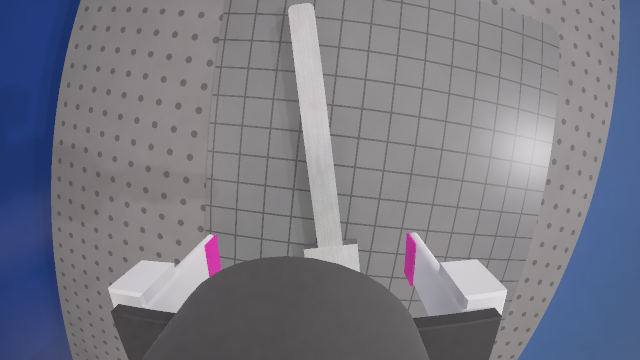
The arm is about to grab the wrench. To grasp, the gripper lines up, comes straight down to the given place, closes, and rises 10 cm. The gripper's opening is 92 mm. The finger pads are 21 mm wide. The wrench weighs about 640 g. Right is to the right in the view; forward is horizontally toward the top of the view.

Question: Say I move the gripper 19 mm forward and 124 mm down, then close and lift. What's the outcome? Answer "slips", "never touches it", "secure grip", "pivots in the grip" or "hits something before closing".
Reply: secure grip

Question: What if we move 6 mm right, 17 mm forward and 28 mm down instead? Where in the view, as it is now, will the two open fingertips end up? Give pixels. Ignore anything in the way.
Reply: (243, 207) and (406, 204)

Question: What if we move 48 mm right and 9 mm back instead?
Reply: (314, 274) and (488, 264)
